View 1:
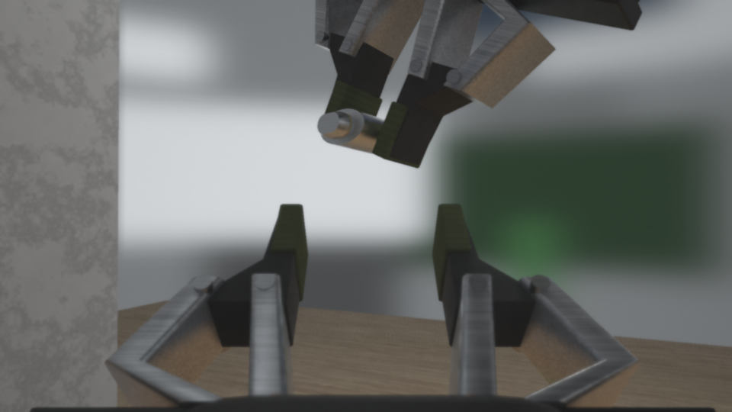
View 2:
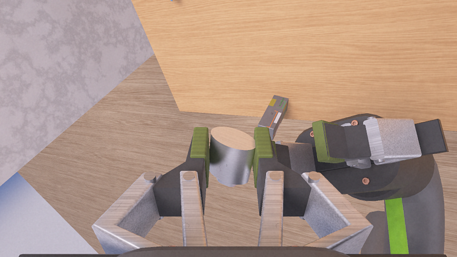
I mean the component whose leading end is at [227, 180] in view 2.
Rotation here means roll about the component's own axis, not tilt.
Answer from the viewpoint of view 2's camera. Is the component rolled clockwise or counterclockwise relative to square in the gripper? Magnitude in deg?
Clockwise, 24 deg
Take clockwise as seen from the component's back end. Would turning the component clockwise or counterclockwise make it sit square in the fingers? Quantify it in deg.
Counterclockwise, 24 deg
